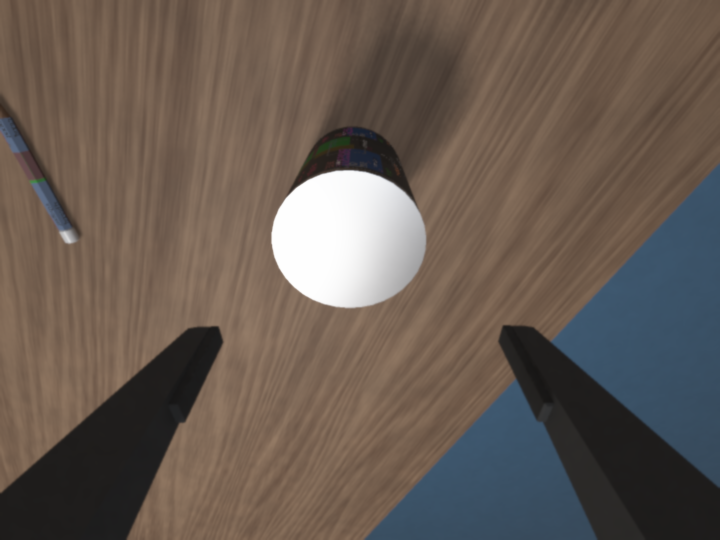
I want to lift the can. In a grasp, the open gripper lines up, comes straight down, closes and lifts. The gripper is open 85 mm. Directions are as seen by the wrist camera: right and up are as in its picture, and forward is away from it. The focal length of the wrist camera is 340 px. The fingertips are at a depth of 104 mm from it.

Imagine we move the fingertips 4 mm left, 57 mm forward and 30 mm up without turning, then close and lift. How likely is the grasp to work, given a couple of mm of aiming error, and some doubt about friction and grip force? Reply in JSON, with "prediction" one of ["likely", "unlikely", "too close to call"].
{"prediction": "unlikely"}

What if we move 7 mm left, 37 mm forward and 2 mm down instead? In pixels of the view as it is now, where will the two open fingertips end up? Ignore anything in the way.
(241, 321) and (445, 320)

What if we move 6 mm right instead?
(240, 333) and (518, 332)

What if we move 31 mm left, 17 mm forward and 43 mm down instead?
(154, 444) and (394, 444)

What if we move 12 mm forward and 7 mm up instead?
(236, 305) and (485, 304)
